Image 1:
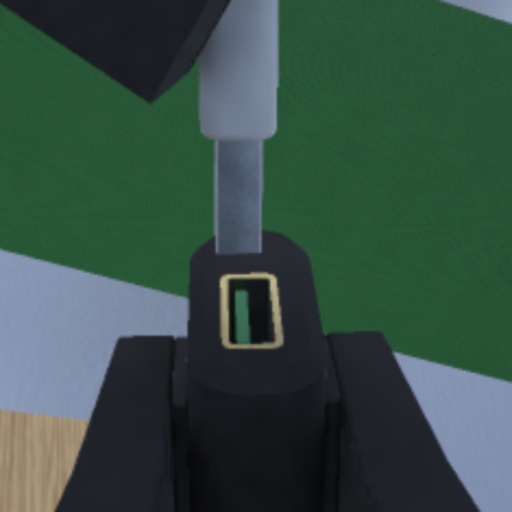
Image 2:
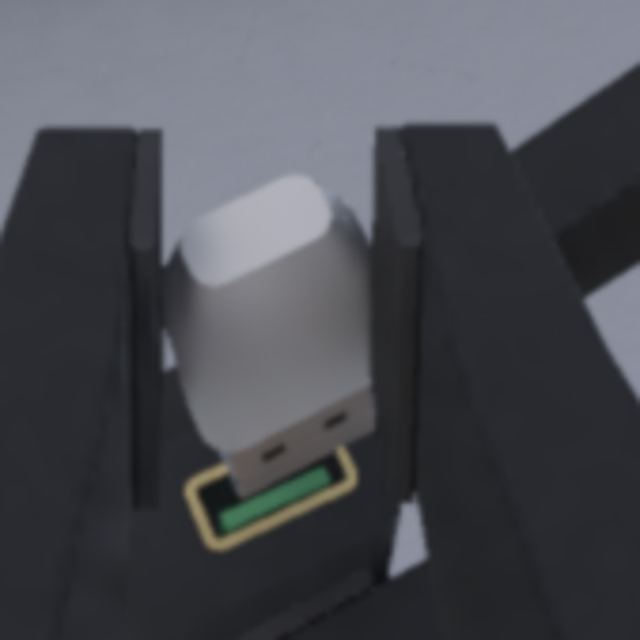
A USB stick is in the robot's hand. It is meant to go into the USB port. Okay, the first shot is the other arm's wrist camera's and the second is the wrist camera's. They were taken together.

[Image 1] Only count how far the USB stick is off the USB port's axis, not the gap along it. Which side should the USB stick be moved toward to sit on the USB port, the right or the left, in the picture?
right

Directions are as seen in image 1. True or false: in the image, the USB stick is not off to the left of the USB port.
False

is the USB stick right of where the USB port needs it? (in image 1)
no

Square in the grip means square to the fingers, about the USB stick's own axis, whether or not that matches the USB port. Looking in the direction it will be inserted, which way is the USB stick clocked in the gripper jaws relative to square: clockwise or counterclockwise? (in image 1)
Counterclockwise

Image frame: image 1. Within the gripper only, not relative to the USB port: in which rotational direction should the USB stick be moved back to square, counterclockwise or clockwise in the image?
Clockwise

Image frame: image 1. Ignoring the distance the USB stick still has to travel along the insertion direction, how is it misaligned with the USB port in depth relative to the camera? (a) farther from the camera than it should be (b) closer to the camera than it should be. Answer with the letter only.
b

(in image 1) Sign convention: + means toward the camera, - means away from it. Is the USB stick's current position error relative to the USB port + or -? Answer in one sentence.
The error is +.

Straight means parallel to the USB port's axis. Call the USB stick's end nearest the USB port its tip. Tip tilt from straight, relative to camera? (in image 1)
7.2° toward the camera.

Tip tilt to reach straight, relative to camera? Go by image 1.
7.2° away from the camera.
